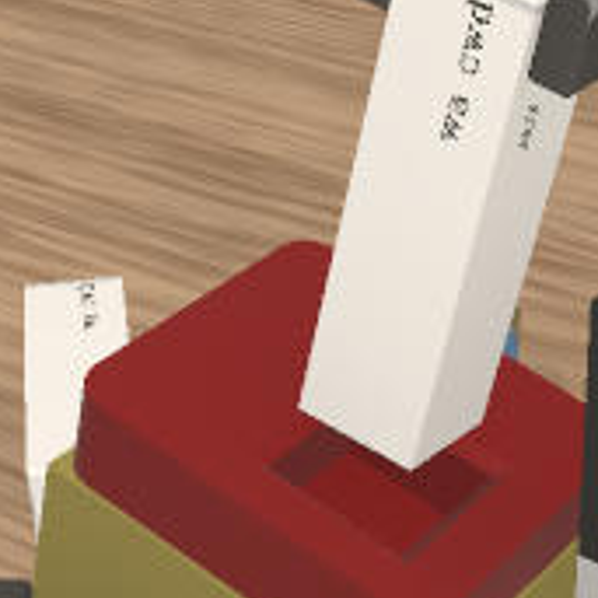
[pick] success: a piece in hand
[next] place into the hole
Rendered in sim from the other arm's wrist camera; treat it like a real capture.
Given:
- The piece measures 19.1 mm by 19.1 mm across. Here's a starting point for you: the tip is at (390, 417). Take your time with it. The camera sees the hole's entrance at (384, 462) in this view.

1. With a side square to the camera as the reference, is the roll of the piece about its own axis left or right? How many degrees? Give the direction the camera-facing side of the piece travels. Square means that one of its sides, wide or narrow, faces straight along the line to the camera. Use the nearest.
left, 26°
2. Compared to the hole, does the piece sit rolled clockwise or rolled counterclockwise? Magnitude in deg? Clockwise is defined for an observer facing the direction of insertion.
0°
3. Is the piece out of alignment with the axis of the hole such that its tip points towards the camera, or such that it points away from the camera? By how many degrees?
towards, 9°
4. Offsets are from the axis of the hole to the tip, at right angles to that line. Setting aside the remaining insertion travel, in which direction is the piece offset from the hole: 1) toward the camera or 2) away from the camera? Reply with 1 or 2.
2
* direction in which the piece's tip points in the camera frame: [-0.21, 0.81, 0.55]
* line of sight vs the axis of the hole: 48°
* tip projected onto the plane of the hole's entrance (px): (385, 435)
